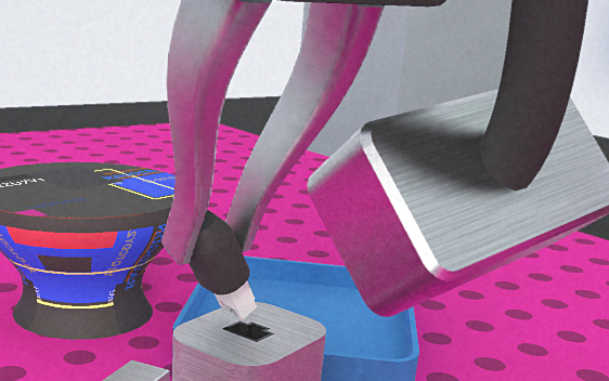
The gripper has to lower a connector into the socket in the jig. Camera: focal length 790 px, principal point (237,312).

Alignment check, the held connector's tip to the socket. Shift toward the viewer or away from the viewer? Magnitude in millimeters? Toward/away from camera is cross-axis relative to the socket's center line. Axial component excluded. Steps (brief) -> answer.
Lower end at (238,306), socket at (248,331)
Gap along the axis ≈ 4.4 mm
Pushed straight in, it lands at (237,319)
Its miss has a component of 11.6 px away from the viewer
Scale that way ≈ 1.23 px/mm
Offset = 11.6 / 1.23 = 9.4 mm
Answer: toward, 9.4 mm
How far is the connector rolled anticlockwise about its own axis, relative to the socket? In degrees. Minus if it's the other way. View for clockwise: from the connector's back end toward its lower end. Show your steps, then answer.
Across its lower end, its midline runs from (229,315) to (248,298)
Matched to the socket, that would run from (231,316) to (246,297)
So it's rolled about 12° clockwise
Answer: -12
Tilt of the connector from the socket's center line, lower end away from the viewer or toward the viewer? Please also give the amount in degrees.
away, 26°
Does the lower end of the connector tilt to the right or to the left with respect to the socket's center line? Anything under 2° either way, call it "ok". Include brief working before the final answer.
Lower end at (238,306)
30 mm back along its center line: (208,242)
If it were straight, that would be at (243,218)
The difference has a component of 33.3 px to the left
At about 3.24 px/mm, that's 33.3 / 3.24 = 10.3 mm
Its back end leans asin(10.3 / 30) = 20° that way, so its lower end points to the right
Answer: right
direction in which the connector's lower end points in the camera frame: [0.31, 0.64, 0.70]
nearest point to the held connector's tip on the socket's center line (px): (248,318)
